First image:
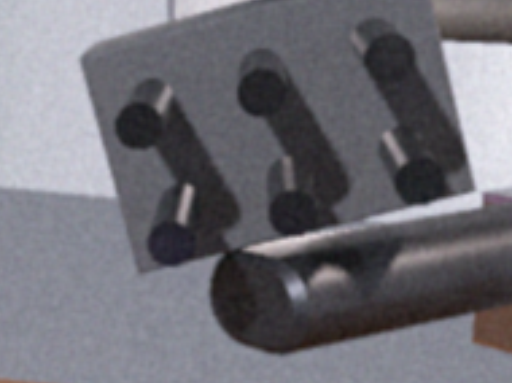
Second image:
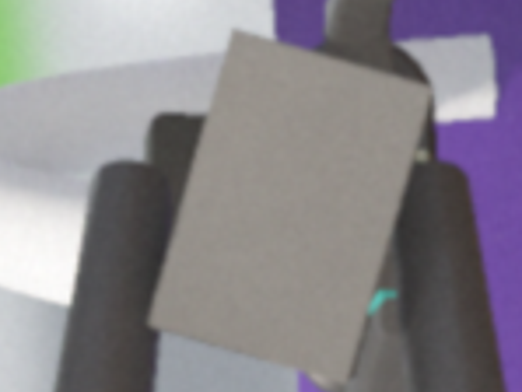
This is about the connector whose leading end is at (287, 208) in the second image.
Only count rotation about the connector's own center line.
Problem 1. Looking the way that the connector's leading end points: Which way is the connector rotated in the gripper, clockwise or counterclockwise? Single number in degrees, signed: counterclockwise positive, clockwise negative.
-16
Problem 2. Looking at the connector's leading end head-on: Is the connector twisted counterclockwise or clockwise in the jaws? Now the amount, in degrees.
Counterclockwise, 16°
